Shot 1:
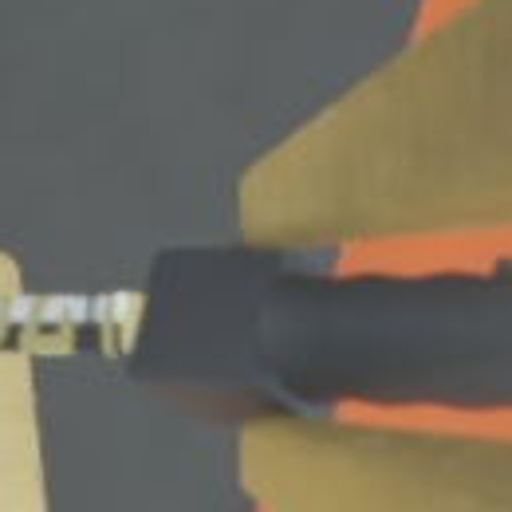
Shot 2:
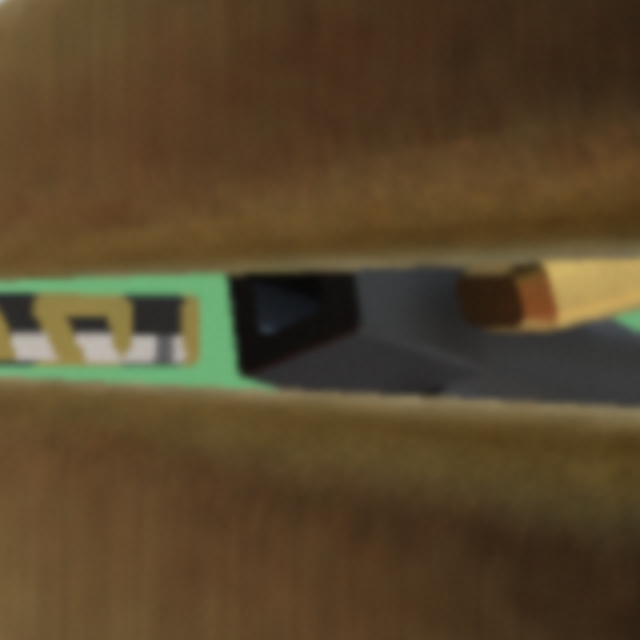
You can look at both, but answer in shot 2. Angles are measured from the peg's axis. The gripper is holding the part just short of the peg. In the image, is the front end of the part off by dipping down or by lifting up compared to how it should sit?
up
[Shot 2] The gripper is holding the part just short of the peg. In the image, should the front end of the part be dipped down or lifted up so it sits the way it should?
down
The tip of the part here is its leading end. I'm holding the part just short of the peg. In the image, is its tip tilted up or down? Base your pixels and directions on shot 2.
Up
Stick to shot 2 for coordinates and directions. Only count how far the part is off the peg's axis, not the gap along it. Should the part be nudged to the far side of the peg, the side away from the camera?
Yes
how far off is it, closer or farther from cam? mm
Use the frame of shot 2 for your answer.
closer, 1.0 mm
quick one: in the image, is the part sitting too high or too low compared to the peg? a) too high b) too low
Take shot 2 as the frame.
a
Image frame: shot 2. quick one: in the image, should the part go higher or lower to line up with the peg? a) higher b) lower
b
